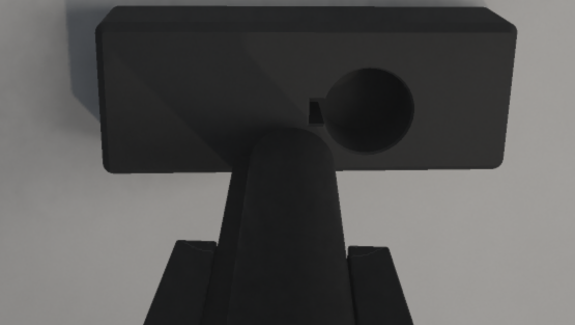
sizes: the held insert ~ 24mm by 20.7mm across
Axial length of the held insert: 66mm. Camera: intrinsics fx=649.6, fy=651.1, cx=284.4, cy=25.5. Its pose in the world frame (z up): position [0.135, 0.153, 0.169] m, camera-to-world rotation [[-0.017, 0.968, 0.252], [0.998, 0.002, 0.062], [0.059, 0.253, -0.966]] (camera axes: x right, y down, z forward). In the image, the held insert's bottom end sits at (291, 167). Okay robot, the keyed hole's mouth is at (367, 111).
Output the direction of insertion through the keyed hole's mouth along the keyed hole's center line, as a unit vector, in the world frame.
[0.00, 0.00, -1.00]
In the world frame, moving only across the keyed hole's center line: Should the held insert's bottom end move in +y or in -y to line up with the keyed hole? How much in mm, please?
+y, 18.4 mm
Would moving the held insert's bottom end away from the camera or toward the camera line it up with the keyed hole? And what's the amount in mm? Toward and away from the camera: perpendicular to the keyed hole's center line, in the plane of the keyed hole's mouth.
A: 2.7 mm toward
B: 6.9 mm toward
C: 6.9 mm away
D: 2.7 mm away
B
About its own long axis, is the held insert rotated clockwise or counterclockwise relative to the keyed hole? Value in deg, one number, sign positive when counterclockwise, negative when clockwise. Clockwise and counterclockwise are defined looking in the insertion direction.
-1
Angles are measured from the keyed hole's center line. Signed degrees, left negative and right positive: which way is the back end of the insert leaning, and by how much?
-4°
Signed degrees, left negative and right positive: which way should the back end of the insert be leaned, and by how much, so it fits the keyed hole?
+4°
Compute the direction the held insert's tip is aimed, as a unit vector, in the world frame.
[-0.01, 0.07, -1.00]
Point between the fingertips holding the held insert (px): (281, 267)
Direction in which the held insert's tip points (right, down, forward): [0.01, -0.26, 0.96]
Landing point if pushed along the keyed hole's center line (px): (290, 161)
